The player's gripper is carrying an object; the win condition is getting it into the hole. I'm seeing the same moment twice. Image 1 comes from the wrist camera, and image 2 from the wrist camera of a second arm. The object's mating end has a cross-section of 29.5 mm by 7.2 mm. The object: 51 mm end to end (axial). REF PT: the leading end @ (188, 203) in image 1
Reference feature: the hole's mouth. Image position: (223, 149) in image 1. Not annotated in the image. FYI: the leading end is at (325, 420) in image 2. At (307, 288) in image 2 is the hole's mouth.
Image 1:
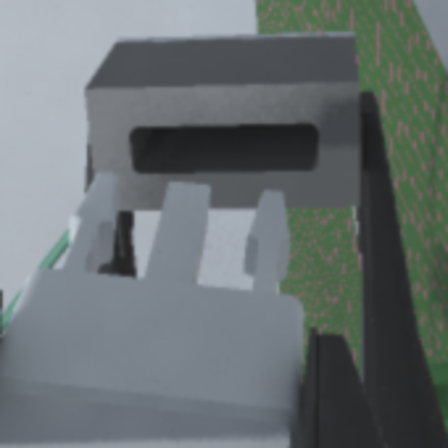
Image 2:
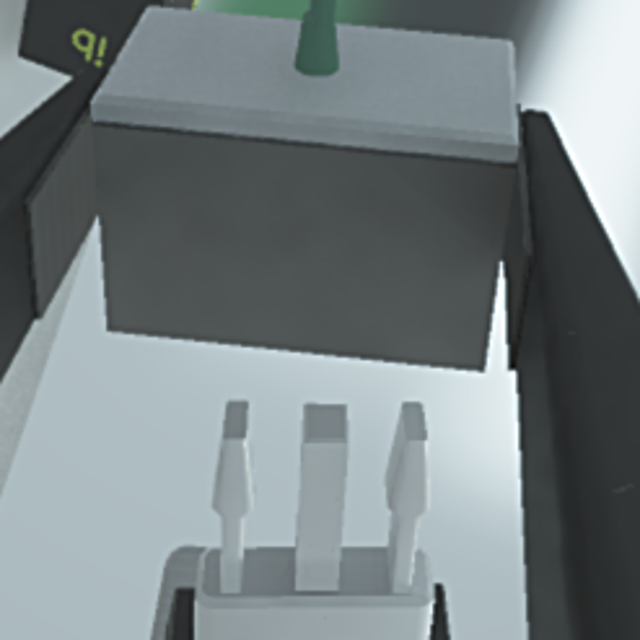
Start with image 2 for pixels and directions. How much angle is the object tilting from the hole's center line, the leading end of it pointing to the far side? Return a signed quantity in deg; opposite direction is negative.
5.4
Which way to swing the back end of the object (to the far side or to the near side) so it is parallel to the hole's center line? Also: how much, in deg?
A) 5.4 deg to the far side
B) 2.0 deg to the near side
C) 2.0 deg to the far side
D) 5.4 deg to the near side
A
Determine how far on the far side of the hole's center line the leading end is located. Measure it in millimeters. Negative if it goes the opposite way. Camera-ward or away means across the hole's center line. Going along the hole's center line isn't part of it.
-0.3
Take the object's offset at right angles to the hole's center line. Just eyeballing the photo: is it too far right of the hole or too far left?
It's too far right.
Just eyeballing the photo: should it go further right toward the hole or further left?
It should go further left.
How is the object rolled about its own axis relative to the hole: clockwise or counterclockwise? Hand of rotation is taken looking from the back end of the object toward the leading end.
clockwise
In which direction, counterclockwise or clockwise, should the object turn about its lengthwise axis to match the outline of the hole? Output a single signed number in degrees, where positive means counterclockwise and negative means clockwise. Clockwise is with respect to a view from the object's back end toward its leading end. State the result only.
8.2
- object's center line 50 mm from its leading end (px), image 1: (137, 433)
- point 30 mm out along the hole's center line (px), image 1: (205, 225)
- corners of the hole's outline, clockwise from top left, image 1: (128, 127), (318, 122), (319, 170), (132, 174)
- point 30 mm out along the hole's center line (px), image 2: (300, 458)
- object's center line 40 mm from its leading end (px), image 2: (311, 633)
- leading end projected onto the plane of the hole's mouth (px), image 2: (333, 291)
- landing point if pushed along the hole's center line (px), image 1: (204, 149)
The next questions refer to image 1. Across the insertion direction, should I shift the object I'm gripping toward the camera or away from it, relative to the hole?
I should shift it toward the camera.
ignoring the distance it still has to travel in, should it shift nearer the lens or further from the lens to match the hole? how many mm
nearer the lens, 0.9 mm
